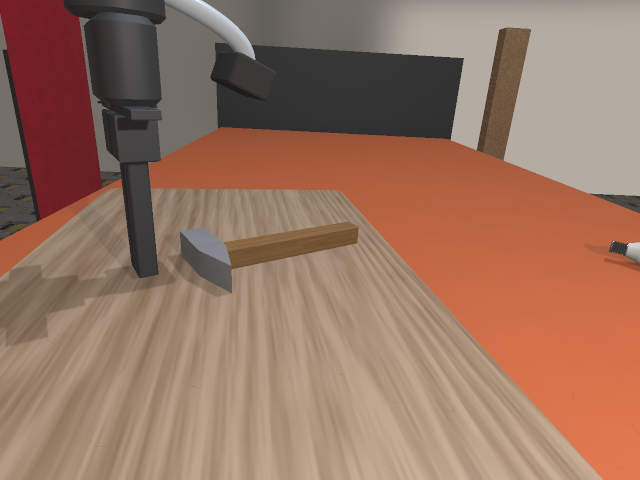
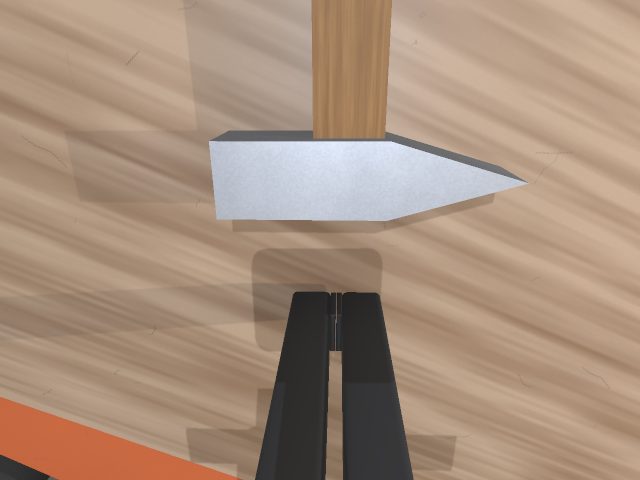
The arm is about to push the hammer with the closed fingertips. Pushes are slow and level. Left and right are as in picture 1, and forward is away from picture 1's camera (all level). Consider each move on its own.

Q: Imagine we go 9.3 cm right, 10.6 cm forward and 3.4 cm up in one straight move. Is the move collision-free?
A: No

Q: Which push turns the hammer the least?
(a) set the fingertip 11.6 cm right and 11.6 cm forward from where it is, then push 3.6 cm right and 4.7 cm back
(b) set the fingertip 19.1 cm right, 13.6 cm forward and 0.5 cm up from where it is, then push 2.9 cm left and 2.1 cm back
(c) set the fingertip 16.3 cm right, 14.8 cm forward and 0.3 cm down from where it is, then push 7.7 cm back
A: (b)

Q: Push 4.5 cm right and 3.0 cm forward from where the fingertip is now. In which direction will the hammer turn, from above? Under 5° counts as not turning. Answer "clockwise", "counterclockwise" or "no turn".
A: no turn

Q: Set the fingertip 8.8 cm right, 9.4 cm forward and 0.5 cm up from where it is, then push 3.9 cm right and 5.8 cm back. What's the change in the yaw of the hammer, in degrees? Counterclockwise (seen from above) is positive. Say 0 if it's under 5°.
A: -43

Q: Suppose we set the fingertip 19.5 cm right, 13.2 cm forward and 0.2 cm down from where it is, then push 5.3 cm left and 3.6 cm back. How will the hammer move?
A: It slides along with almost no turn.

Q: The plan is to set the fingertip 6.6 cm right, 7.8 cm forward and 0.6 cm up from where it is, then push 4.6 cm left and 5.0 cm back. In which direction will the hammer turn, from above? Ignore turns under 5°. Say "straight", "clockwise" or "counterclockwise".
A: counterclockwise

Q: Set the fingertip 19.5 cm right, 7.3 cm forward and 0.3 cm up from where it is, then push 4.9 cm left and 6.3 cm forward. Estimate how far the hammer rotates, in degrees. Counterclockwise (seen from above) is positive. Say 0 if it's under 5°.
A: 24

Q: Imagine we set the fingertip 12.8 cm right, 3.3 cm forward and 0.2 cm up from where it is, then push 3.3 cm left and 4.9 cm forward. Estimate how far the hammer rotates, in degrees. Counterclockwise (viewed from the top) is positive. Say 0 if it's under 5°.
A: 33

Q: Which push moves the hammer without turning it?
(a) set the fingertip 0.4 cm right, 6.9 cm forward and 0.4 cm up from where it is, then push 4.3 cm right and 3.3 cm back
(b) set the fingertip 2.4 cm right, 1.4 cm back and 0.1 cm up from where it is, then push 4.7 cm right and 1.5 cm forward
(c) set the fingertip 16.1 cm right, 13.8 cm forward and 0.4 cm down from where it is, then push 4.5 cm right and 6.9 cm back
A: (a)

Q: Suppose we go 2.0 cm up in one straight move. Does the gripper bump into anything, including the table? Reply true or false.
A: false

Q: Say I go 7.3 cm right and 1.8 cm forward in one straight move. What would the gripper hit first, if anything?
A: The hammer

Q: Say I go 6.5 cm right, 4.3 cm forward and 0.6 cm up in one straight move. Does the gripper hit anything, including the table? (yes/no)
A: yes
